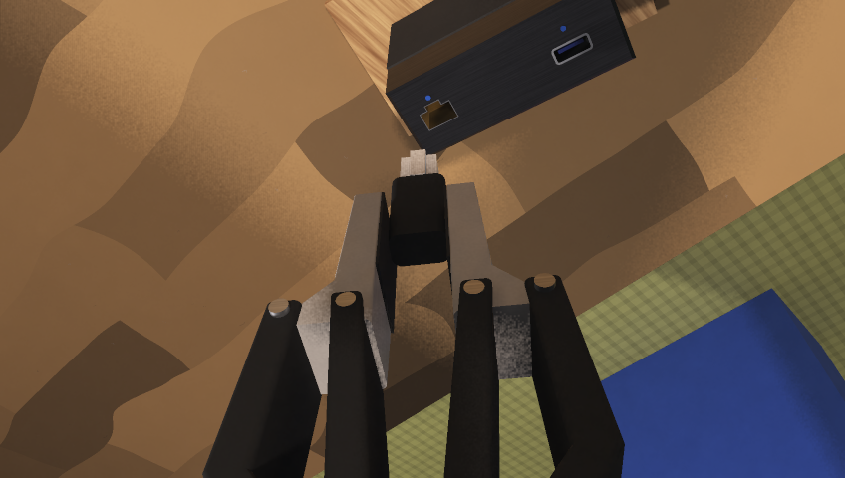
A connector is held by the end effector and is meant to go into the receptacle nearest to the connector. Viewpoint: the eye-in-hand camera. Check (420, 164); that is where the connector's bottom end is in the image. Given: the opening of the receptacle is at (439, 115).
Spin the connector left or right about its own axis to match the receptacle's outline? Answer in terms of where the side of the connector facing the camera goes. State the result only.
Left
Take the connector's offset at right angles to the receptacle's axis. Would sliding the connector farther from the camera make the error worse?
No
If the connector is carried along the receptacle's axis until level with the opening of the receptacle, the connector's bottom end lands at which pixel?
(420, 105)
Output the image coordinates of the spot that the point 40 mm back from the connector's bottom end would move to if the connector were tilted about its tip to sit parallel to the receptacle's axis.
(419, 239)
